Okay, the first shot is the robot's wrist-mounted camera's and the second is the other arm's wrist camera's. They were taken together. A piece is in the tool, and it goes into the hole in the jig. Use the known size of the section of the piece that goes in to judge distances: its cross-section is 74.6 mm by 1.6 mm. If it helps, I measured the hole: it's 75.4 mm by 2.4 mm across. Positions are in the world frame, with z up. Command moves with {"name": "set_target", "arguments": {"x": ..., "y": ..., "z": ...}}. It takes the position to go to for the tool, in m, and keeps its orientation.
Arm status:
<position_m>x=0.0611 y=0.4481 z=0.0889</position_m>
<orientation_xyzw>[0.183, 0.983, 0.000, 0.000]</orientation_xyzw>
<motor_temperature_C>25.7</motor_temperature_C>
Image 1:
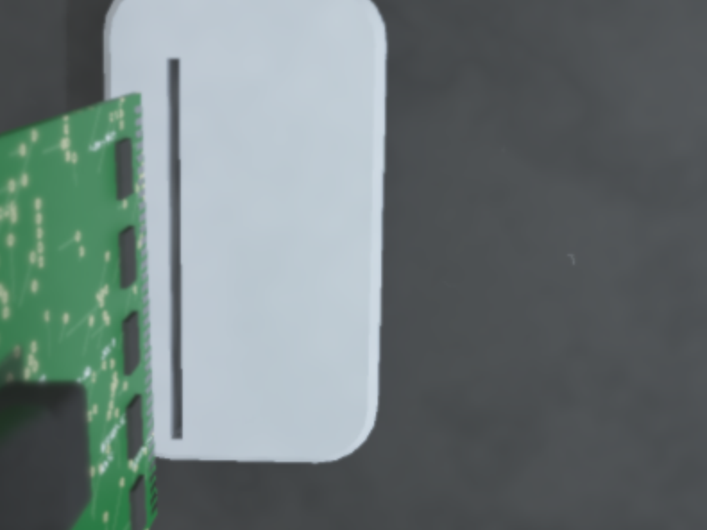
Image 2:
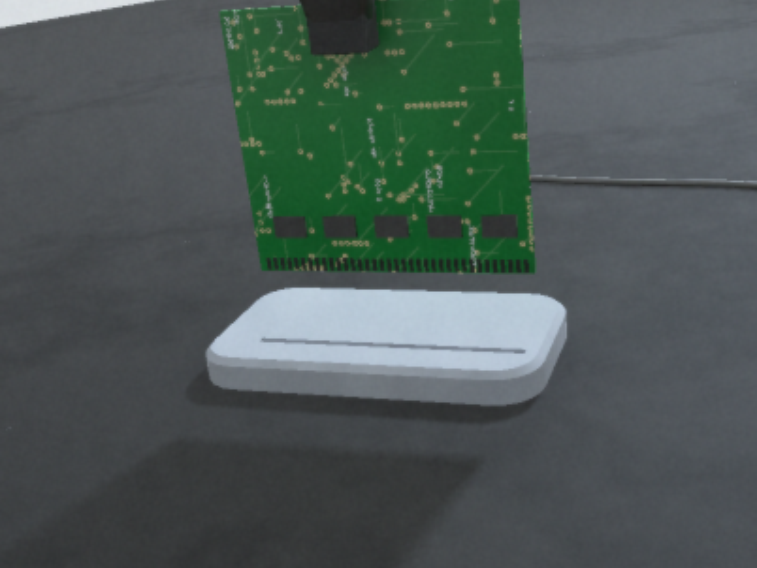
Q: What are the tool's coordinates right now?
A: x=0.0611 y=0.4481 z=0.0889
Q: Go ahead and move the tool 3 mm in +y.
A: {"name": "set_target", "arguments": {"x": 0.0611, "y": 0.4511, "z": 0.0889}}
